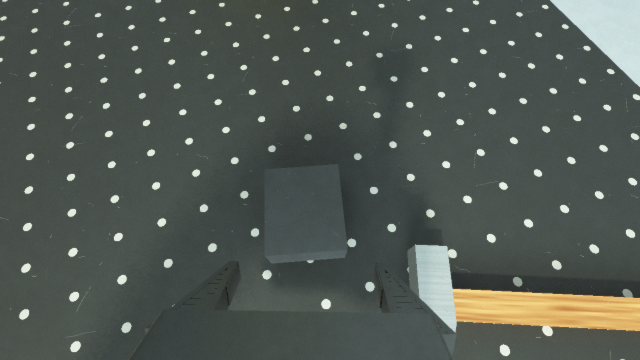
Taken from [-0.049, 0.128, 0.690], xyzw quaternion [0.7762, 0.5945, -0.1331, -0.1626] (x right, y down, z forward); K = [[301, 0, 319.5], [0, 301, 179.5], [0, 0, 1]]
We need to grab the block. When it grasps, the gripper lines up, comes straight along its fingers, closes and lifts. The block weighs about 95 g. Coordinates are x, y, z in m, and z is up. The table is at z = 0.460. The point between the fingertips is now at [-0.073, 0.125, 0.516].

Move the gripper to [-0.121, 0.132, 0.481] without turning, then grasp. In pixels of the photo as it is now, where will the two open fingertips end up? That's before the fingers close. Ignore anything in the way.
[252, 208] and [355, 209]

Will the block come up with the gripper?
Yes.

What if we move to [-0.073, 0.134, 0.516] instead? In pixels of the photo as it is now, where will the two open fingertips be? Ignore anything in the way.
[255, 265] and [389, 267]

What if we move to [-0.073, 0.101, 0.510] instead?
[201, 282] and [333, 284]

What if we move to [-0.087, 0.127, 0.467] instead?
[256, 259] and [360, 260]
